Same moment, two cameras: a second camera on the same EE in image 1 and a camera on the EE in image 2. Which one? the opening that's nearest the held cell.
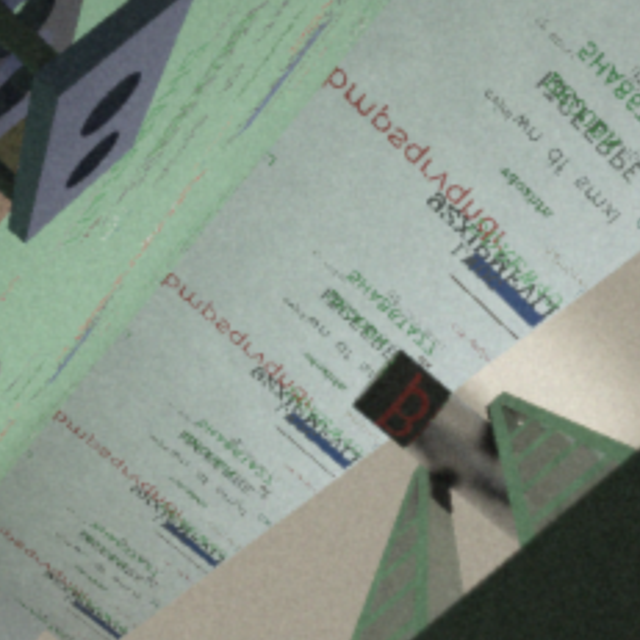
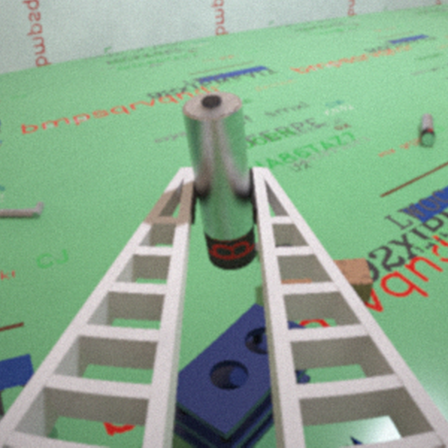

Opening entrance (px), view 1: (111, 104)
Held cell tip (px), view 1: (375, 376)
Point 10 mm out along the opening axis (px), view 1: (155, 145)
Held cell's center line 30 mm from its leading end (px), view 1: (496, 477)
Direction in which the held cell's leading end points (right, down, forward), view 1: [-0.76, -0.64, -0.09]
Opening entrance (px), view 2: (228, 374)
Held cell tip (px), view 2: (232, 253)
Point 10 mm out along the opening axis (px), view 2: (227, 360)
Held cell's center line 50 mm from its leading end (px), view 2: (211, 103)
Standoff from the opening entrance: 66.9 mm
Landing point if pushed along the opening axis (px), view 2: (238, 379)
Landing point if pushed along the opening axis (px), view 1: (93, 120)
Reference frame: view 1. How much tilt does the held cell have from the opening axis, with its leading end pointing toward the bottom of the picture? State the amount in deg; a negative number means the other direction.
2
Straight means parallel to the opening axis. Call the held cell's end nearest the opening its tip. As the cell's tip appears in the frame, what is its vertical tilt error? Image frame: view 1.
Tip tilted down
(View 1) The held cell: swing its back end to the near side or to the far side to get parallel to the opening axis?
Far side
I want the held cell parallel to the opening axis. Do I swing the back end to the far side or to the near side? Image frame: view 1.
Far side
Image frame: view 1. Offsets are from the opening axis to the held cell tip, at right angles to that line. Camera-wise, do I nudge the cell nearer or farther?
farther
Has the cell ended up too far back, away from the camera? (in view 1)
No
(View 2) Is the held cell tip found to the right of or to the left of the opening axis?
Right
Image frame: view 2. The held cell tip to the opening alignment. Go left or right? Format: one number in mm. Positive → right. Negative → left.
-3.6
